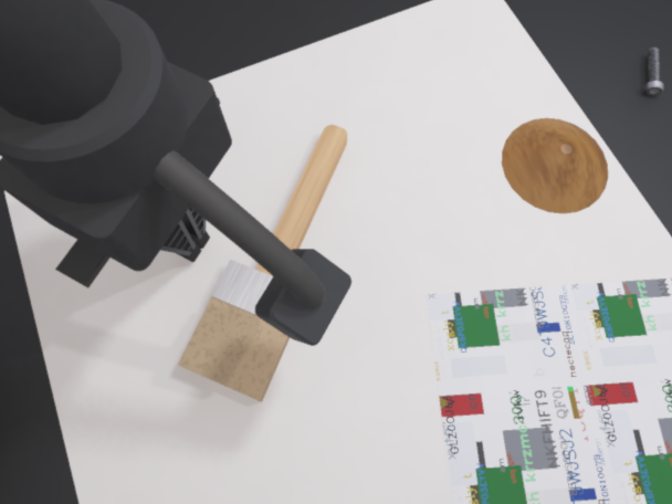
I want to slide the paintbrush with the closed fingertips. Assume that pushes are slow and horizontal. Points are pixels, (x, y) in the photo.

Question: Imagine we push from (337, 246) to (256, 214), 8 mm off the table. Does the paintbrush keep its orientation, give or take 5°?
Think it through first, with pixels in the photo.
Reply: In the photo, it goes mostly left.
The center of mass is at (269, 276).
The push's line passes above the center of mass.
Pushing left, above the center of mass, turns it counterclockwise.
Answer: No
